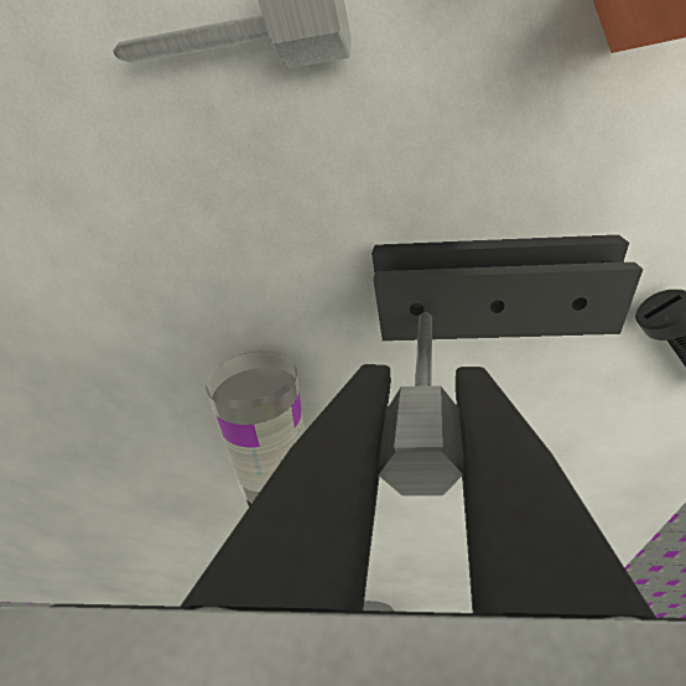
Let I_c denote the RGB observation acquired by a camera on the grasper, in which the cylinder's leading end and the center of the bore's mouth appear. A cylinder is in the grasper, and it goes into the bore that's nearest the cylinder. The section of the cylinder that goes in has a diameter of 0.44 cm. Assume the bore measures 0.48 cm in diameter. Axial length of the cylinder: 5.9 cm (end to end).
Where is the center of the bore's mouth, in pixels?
x=416, y=309
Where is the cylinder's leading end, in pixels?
x=425, y=314
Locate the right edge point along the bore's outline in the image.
x=424, y=309
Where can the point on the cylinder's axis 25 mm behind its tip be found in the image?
x=424, y=361
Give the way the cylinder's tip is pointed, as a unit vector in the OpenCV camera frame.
[0.02, -0.57, 0.82]
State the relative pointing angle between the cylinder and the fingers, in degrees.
3
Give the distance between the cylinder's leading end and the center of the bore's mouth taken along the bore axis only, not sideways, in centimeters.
0.11
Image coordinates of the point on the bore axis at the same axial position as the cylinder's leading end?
x=416, y=311
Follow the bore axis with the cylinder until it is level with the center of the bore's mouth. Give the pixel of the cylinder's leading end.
x=425, y=312
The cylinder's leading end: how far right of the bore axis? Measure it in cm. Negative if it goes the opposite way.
0.29
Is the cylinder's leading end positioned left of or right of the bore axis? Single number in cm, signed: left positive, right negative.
-0.29
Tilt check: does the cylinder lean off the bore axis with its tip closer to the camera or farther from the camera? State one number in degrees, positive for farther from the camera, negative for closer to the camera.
1
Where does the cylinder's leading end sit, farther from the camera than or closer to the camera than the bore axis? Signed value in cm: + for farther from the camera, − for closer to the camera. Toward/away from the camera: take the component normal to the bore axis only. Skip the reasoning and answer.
0.11
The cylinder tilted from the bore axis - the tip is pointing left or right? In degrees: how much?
0 deg
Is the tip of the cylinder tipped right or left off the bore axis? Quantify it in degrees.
0 deg
